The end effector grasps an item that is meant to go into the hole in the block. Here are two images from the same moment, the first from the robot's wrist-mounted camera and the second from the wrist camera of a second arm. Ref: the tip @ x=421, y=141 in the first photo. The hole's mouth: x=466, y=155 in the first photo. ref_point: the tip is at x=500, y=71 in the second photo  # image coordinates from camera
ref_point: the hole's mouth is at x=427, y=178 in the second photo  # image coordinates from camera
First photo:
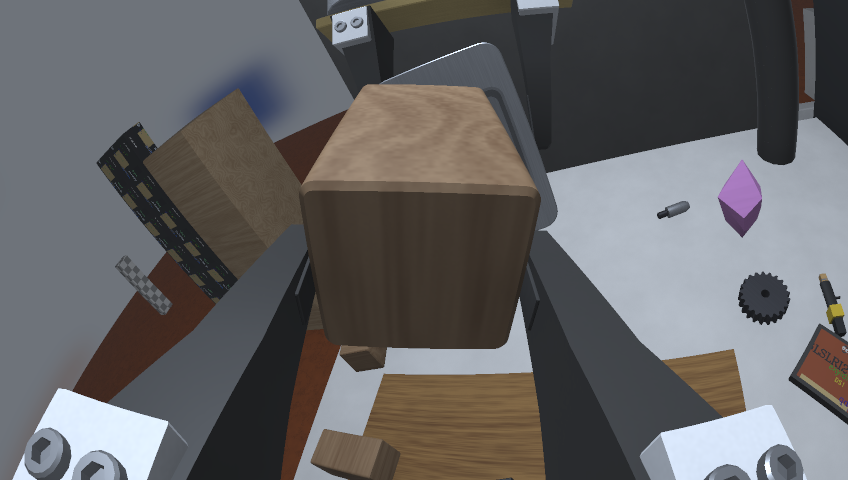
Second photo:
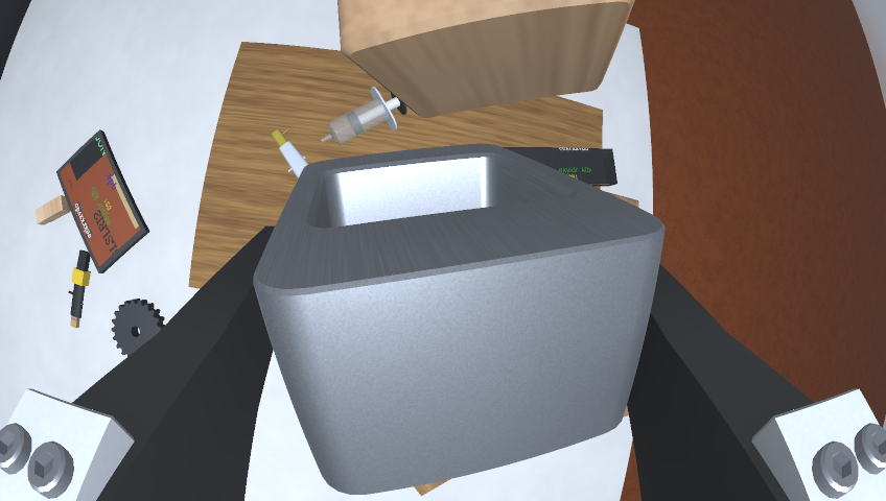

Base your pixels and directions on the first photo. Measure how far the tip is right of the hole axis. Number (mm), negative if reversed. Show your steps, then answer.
Tip at x=421, y=141, hole at x=466, y=155
Gap along the axis ≈ 20.1 mm
Pushed straight in, it lands at x=429, y=140
Its miss has a component of 37.4 px left
Scale that way ≈ 2.52 px/mm
Offset = 37.4 / 2.52 = 14.8 mm
=> -14.8

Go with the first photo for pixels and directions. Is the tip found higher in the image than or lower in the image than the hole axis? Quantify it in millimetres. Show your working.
Tip at x=421, y=141, hole at x=466, y=155
Gap along the axis ≈ 20.1 mm
Pushed straight in, it lands at x=429, y=140
Its miss has a component of 13.9 px up in the image
Scale that way ≈ 2.51 px/mm
Offset = 13.9 / 2.51 = 5.5 mm
=> higher, 5.5 mm

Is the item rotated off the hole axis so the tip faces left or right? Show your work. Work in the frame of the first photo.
Tip at x=421, y=141
50 mm back along its center line: x=419, y=216
If it were straight, that would be at x=386, y=142
The difference has a component of 29.4 px right
At about 4.3 px/mm, that's 29.4 / 4.3 = 6.8 mm
Its rear end leans asin(6.8 / 50) = 8° that way, so its tip points left
=> left

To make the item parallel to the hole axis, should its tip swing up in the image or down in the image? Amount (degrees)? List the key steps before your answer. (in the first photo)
Tip at x=421, y=141
50 mm back along its center line: x=419, y=216
If it were straight, that would be at x=386, y=142
The difference has a component of 75.4 px down in the image
At about 4.35 px/mm, that's 75.4 / 4.35 = 17.3 mm
Its rear end leans asin(17.3 / 50) = 20° that way, so its tip points up in the image
=> down, 20°

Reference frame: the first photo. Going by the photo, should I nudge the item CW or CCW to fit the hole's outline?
Nudge it 25° CCW.

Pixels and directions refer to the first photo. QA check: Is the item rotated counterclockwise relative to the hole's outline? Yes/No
No
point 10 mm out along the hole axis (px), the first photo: x=465, y=156
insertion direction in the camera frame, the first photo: [0.15, -0.25, 0.96]
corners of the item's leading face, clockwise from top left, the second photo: x=345, y=54, x=632, y=0, x=596, y=90, x=423, y=119
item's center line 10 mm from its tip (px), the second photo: x=490, y=21
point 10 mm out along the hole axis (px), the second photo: x=424, y=127
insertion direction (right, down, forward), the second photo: [0.06, 0.92, 0.40]
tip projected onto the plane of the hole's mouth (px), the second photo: x=503, y=184

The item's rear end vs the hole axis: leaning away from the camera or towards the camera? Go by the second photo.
away

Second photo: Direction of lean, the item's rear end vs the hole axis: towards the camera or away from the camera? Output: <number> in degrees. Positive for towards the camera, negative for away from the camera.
-21

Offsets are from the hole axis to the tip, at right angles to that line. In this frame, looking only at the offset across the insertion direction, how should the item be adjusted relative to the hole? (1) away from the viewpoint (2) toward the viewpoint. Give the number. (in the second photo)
1

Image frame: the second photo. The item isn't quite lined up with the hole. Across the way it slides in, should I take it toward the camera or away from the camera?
away
